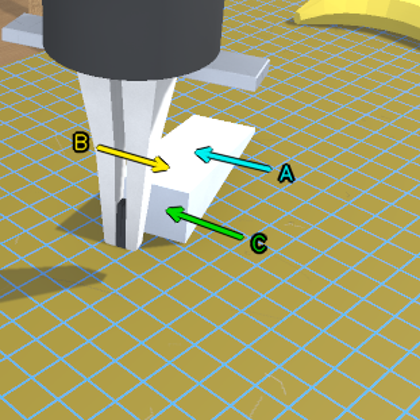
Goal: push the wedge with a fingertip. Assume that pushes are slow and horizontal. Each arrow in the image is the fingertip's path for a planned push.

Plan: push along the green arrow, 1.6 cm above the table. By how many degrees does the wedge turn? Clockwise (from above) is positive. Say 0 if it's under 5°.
13
